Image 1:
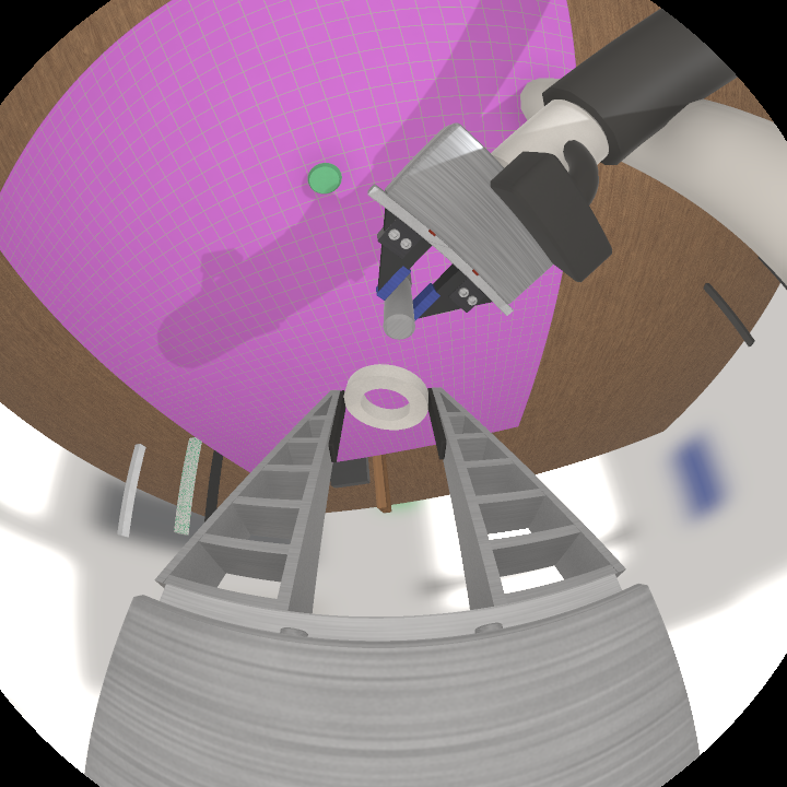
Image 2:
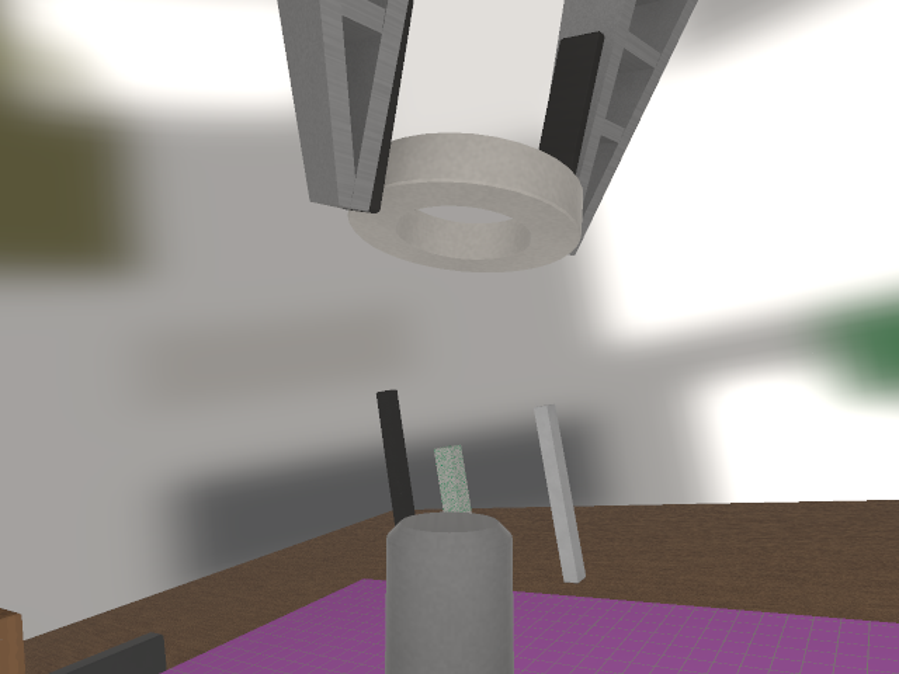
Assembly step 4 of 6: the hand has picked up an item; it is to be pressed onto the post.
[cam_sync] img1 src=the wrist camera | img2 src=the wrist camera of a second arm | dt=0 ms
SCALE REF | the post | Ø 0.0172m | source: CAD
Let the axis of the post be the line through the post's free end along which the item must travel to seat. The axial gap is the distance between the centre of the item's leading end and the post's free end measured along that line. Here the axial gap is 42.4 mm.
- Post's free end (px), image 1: (399, 329)
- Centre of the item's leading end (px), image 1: (387, 393)
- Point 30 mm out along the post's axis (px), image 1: (400, 368)
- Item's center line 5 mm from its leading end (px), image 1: (385, 402)
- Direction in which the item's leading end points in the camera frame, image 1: [0.16, -0.76, 0.63]
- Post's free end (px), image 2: (449, 521)
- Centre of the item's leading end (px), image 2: (463, 235)
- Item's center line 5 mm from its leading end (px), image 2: (466, 206)
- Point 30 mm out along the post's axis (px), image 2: (449, 306)
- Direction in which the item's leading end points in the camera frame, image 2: [-0.10, 0.97, -0.20]
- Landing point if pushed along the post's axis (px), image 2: (464, 512)
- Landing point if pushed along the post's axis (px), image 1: (388, 334)

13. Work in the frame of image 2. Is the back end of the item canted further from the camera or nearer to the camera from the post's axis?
Further

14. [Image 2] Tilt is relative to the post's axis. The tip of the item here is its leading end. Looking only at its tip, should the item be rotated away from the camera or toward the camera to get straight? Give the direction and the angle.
Away from the camera, 5°

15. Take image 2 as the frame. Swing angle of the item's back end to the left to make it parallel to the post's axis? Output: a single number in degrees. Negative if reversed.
+6

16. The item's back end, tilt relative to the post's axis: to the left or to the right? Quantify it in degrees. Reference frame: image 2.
6 degrees right

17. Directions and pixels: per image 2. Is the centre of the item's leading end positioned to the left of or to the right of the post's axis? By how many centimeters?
0.21 cm right

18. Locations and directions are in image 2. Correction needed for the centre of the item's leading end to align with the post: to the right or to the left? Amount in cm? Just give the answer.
0.21 cm left

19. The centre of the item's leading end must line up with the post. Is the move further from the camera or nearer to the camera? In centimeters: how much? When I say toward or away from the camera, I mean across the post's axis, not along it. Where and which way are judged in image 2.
0.66 cm nearer

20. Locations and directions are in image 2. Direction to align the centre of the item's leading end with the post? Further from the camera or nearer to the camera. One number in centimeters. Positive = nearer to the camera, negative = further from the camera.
+0.66

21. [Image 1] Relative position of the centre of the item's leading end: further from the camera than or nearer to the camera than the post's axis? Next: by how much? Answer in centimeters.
0.35 cm further

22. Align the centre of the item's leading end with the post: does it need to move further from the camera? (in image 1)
No
